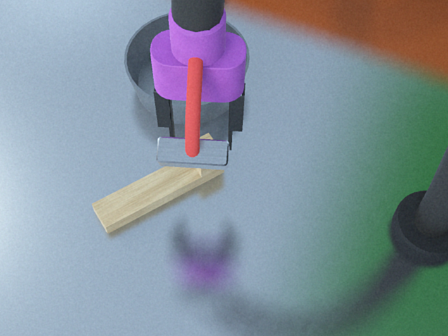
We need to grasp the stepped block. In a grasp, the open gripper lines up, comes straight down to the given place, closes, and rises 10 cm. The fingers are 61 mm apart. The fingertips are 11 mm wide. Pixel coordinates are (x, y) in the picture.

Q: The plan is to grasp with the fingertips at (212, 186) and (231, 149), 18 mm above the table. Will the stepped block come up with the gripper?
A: No
